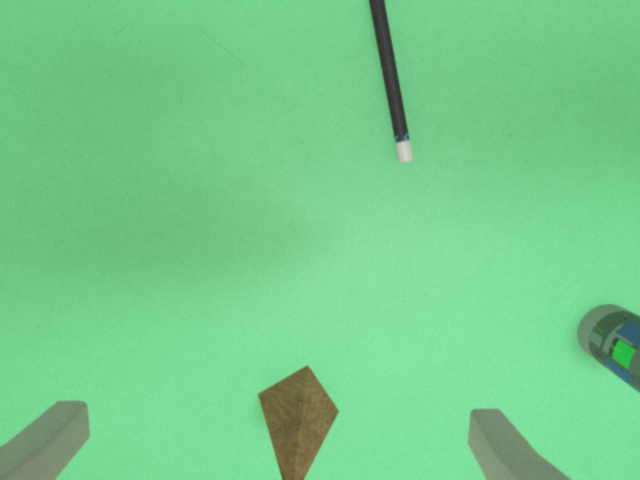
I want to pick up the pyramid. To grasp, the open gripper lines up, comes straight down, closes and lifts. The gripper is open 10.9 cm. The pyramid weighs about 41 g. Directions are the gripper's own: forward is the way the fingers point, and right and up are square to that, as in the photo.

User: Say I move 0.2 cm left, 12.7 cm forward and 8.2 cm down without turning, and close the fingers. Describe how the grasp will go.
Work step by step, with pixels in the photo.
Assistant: Open fingertips: [203, 421] and [385, 424]
Their height above the table: 6.8 cm
Way in: clear.
Between the pads: nothing. They close 1.2 cm to the side of it.
Answer: The fingers miss it, and close on air.
